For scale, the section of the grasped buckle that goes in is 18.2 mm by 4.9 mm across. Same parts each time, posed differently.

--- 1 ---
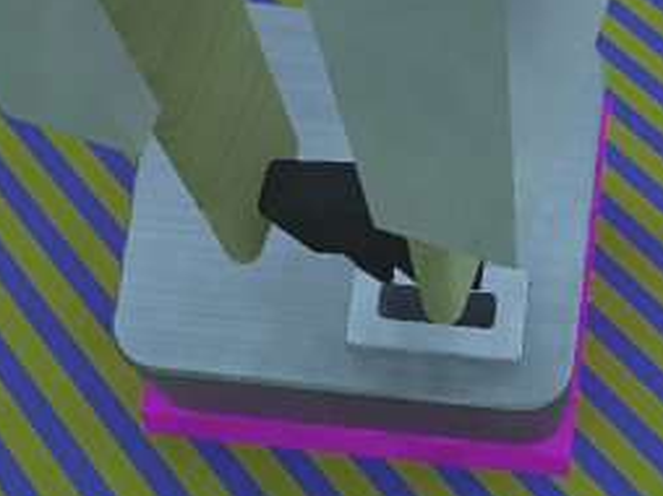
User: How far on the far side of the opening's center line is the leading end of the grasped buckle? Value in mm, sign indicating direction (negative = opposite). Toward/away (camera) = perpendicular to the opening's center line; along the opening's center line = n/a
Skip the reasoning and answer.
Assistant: 2

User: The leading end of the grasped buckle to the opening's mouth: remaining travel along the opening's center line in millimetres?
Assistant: 10 mm

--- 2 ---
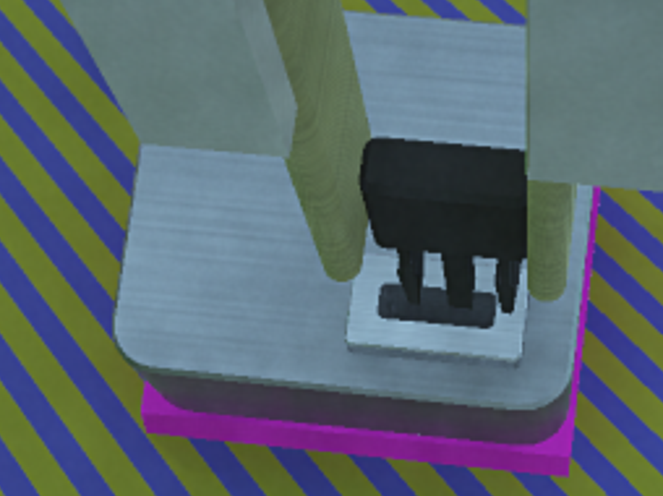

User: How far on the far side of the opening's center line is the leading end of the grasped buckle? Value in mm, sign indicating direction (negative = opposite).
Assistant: -3

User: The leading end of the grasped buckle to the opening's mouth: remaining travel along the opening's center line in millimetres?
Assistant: 10 mm

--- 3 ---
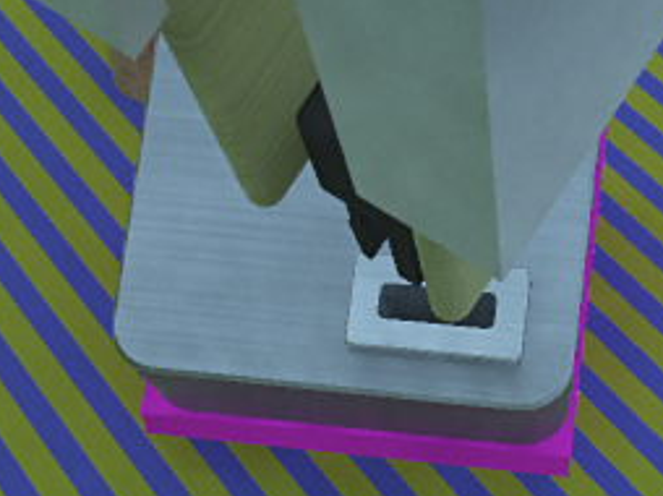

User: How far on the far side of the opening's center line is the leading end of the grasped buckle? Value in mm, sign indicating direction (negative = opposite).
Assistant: -3

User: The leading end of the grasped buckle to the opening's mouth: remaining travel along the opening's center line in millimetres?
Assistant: 26 mm

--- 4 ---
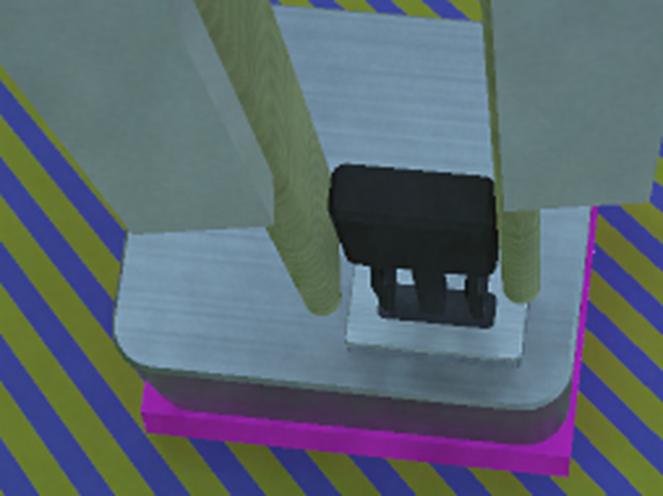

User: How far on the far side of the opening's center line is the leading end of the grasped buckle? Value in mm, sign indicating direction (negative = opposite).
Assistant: 0

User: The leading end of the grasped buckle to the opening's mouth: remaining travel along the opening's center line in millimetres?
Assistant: 3 mm

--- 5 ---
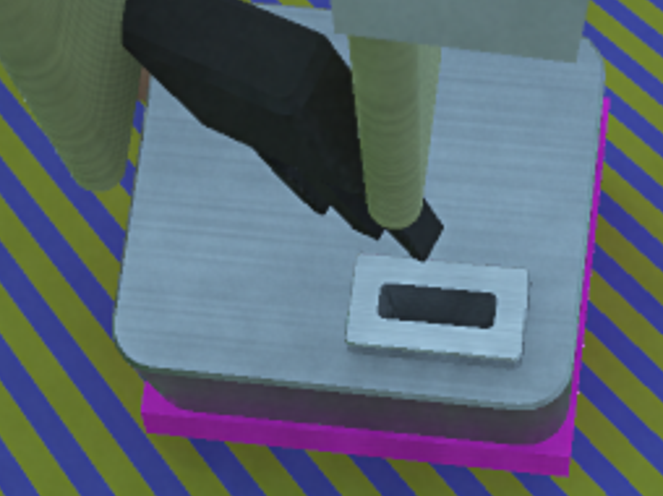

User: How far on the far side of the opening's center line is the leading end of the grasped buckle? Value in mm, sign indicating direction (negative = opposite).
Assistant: -10

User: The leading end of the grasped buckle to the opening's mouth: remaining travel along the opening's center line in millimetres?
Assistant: 63 mm

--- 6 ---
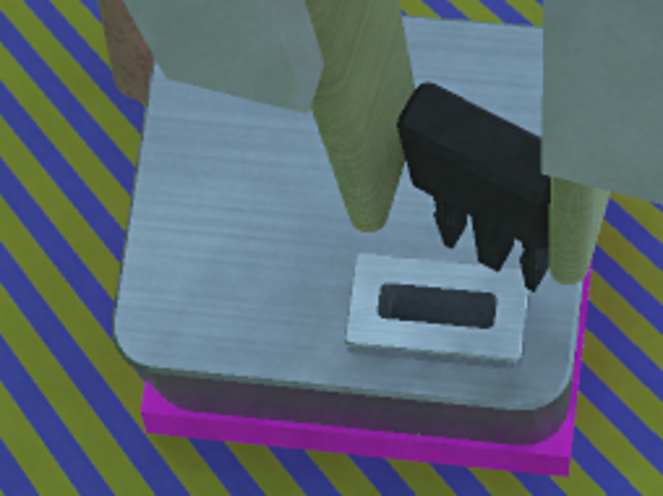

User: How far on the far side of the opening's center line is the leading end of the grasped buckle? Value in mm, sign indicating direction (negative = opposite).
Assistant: 3

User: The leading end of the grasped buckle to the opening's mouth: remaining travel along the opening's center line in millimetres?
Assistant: 12 mm

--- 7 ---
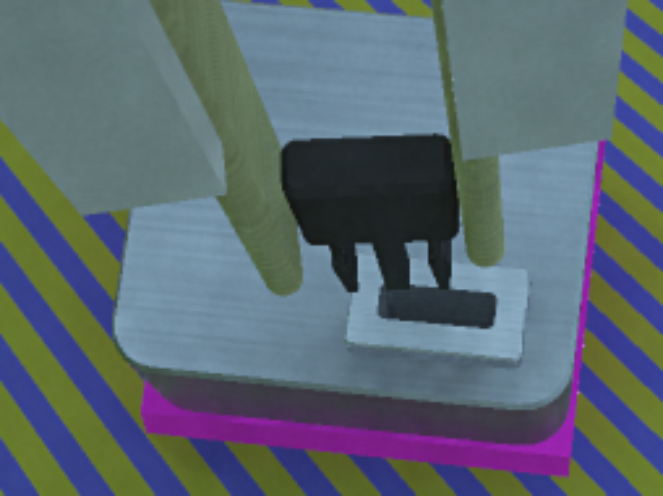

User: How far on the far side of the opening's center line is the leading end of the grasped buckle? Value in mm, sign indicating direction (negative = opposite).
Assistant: 3

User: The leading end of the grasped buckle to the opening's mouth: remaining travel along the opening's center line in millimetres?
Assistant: 9 mm

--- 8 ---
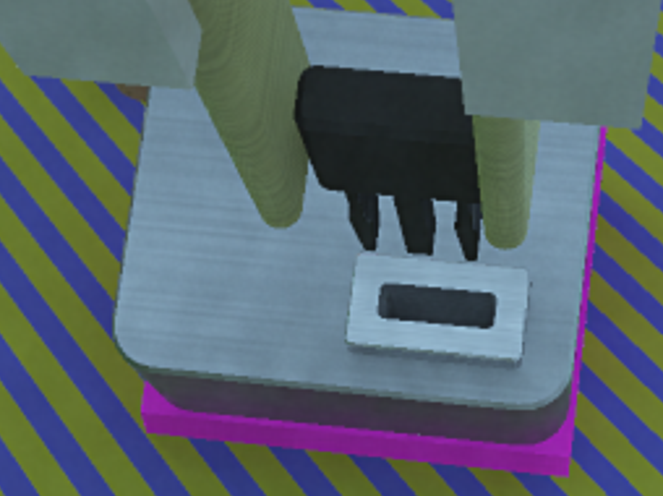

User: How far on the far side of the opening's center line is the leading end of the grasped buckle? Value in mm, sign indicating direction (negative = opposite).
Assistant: 0

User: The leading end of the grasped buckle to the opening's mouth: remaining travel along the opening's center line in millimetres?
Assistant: 29 mm
